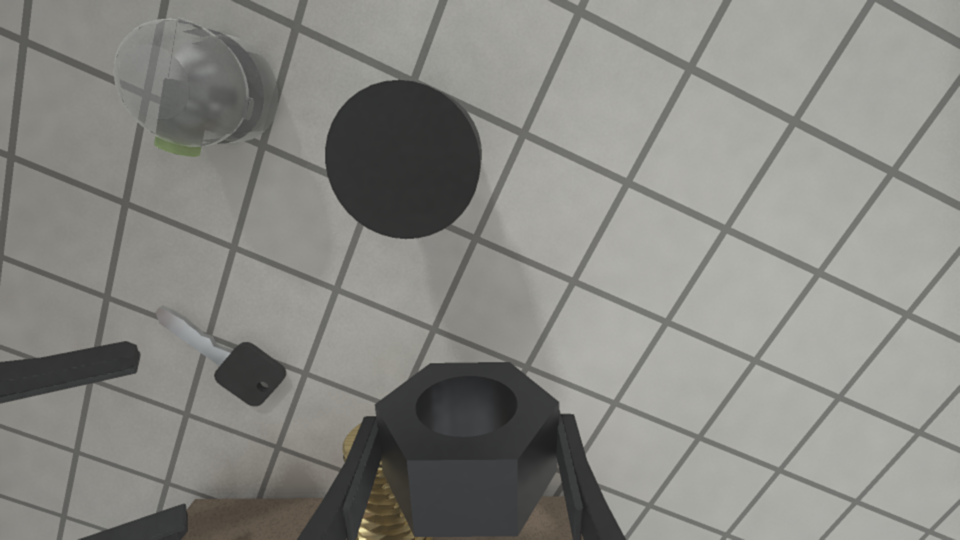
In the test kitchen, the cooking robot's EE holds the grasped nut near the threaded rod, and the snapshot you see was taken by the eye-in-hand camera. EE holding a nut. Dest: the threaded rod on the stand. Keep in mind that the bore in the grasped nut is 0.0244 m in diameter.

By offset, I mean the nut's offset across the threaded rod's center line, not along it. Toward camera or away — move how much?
20.4 mm away from the camera.
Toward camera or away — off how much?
20.4 mm toward the camera.
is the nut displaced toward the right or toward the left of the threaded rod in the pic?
toward the right
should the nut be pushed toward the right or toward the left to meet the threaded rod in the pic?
toward the left
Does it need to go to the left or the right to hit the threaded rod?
left
